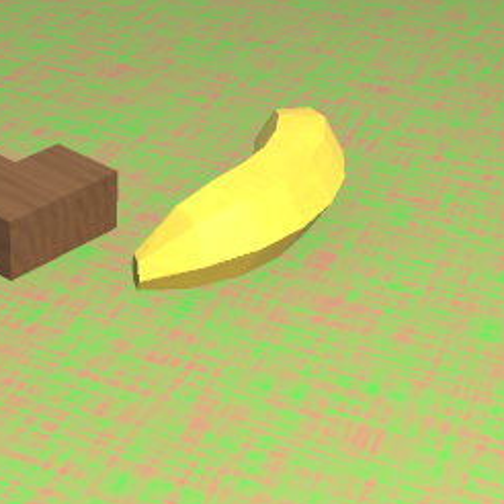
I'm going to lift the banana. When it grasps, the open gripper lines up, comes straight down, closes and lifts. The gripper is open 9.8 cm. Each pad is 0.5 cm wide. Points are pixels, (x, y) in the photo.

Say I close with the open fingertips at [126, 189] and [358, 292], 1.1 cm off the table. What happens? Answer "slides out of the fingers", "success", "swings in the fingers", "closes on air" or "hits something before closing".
success
